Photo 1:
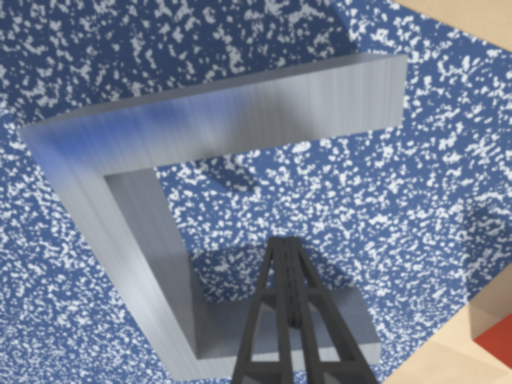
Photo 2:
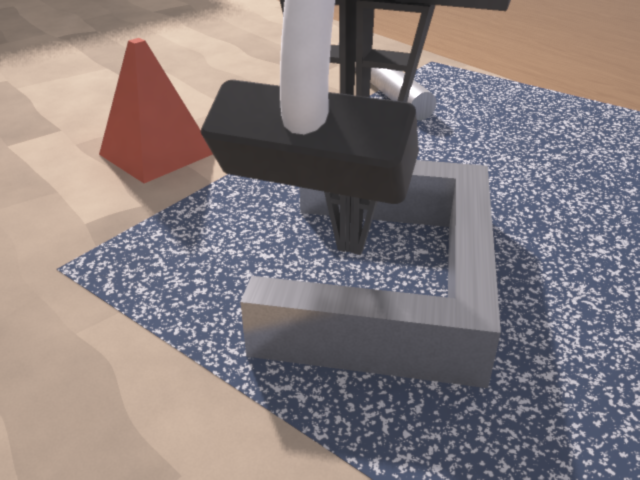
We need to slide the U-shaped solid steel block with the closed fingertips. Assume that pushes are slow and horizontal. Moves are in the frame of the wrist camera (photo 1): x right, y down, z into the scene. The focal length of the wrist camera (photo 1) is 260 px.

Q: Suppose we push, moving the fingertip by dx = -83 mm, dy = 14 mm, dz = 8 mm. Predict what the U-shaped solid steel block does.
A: It slides along with almost no turn.
